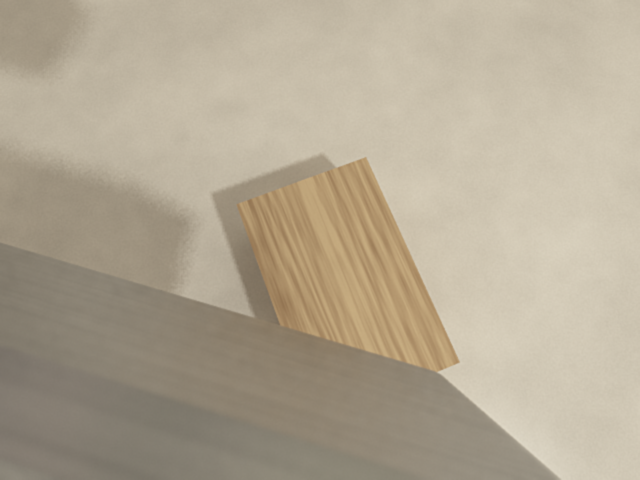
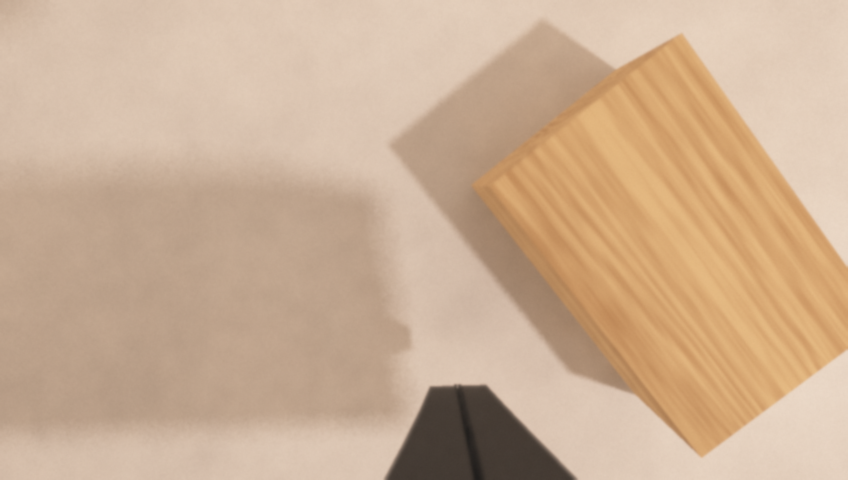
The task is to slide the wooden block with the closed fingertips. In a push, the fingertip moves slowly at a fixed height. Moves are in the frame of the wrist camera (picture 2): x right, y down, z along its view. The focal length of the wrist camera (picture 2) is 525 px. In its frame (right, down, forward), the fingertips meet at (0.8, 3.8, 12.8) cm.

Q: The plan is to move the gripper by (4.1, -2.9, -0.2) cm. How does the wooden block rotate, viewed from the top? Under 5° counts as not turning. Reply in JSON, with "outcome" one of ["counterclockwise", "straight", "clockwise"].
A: {"outcome": "straight"}

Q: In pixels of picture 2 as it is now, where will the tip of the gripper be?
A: (630, 275)
